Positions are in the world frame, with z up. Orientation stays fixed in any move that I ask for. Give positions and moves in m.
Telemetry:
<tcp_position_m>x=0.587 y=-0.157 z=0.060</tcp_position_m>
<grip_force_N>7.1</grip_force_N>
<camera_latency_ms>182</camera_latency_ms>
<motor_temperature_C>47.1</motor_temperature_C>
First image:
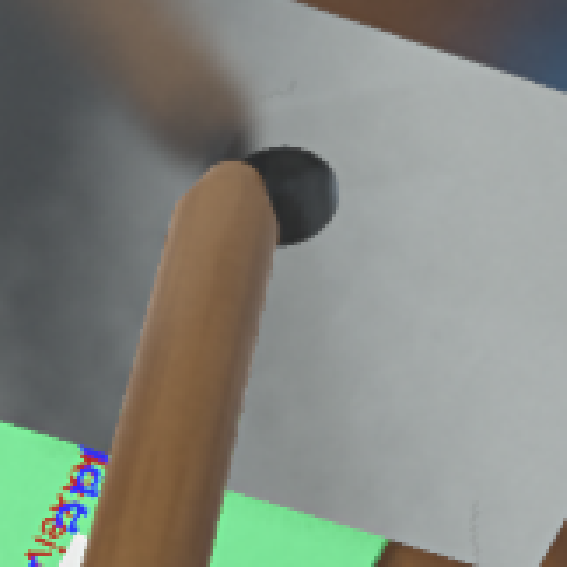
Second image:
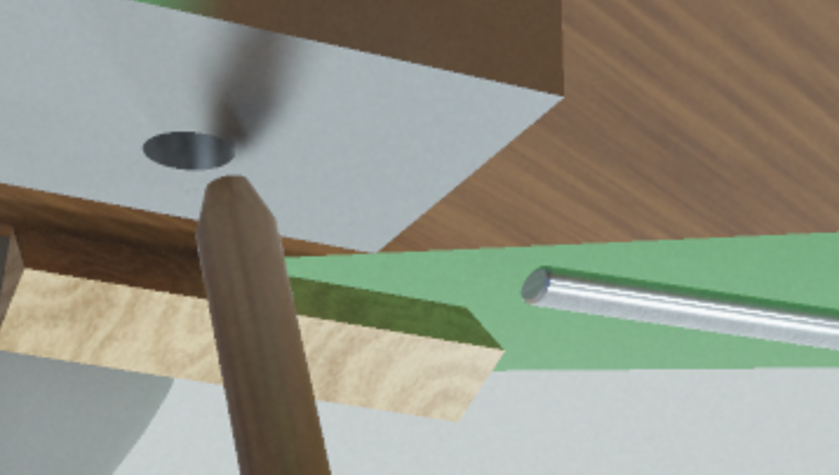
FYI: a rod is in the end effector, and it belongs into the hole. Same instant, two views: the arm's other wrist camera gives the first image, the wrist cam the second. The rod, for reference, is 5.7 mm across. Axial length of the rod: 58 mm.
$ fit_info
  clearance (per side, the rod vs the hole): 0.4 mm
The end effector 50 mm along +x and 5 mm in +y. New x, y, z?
x=0.637 y=-0.152 z=0.060
